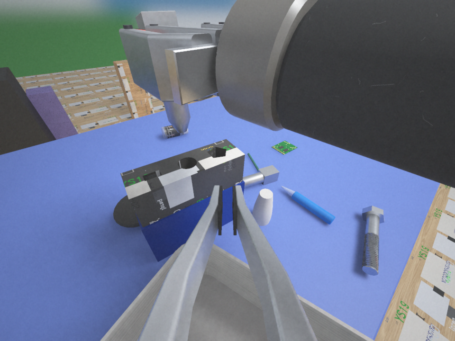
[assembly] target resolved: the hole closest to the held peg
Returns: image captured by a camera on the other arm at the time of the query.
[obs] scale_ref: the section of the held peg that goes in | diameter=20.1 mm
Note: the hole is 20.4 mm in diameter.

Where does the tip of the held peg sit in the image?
[182, 131]
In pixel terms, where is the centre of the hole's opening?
[187, 162]
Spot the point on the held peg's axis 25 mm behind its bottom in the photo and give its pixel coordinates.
[176, 104]
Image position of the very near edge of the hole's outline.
[188, 168]
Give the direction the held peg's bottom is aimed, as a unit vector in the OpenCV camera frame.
[0.08, 0.82, 0.57]
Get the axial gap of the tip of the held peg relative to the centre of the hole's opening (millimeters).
38
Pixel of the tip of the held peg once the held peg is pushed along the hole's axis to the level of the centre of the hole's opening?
[187, 162]
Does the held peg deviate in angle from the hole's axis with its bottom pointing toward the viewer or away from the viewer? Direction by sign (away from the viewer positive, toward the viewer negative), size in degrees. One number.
-7
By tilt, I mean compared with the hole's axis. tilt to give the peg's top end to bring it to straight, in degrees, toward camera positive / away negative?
+7°
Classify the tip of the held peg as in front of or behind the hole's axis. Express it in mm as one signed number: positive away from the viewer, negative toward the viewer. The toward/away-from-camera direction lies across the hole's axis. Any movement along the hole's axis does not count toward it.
0
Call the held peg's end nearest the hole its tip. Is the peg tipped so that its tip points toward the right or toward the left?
Its tip points toward the right.
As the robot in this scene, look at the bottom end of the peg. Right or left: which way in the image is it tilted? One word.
right
